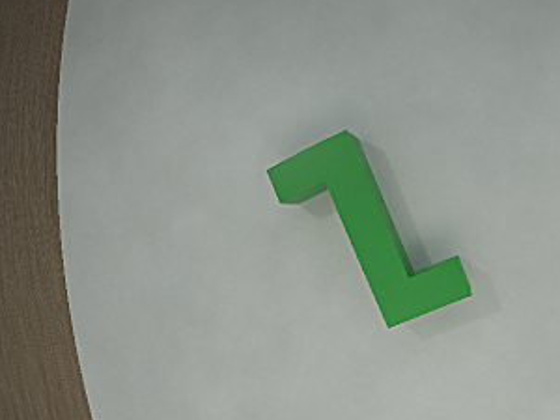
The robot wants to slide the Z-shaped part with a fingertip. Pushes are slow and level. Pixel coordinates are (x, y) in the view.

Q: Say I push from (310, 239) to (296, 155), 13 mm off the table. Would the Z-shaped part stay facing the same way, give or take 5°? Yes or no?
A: No
